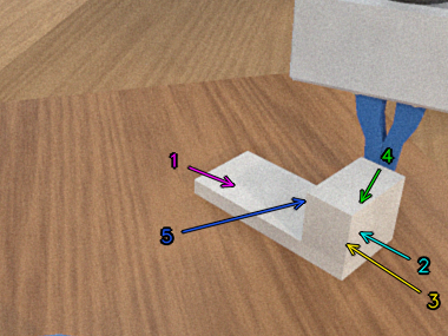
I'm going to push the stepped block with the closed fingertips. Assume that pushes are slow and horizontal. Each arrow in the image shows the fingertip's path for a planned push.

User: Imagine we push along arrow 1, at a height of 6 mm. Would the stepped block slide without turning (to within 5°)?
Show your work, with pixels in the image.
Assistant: The push goes from (189, 167) to (232, 185).
In the image, it goes mostly right.
The center of mass is at (315, 208). Projected to the push's height, it's at (314, 221).
The push's line passes through the center of mass.
Pushing right, through the center of mass, slides it with almost no turn.
Answer: Yes.
